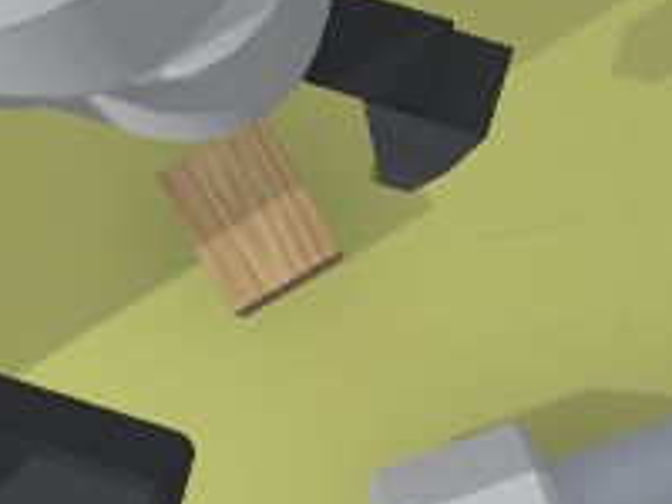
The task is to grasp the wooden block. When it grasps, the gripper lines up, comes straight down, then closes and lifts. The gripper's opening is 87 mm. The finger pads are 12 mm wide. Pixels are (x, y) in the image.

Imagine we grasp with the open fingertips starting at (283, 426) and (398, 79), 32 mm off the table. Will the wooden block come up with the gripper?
No.
